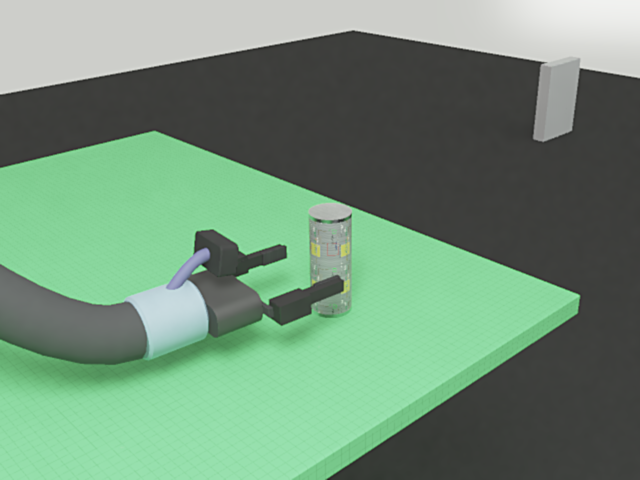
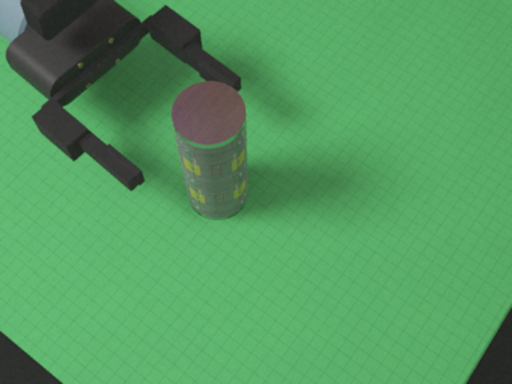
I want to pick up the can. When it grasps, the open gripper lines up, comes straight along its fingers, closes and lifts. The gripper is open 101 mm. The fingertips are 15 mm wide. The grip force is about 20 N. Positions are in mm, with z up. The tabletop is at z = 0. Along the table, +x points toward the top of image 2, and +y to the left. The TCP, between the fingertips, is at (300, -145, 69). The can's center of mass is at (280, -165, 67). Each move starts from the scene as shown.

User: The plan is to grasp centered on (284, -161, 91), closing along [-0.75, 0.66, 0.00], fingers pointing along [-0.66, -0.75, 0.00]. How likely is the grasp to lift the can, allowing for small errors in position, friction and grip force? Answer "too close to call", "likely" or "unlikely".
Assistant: likely

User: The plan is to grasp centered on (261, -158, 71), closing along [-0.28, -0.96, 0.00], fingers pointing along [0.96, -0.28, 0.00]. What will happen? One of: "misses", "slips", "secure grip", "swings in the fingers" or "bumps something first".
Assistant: slips

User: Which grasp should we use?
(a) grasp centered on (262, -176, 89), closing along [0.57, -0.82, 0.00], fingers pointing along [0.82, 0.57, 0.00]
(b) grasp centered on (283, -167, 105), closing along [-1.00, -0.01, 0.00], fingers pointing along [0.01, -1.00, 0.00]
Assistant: (b)

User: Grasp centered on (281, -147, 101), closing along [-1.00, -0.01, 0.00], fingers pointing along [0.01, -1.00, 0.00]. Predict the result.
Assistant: A finger catches its edge, and pushes it aside.

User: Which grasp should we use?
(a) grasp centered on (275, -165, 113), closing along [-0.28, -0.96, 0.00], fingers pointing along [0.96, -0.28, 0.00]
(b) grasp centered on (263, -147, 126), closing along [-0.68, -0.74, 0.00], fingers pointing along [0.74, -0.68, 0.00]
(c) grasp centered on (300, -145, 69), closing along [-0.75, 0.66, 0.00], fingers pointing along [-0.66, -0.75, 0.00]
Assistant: (a)
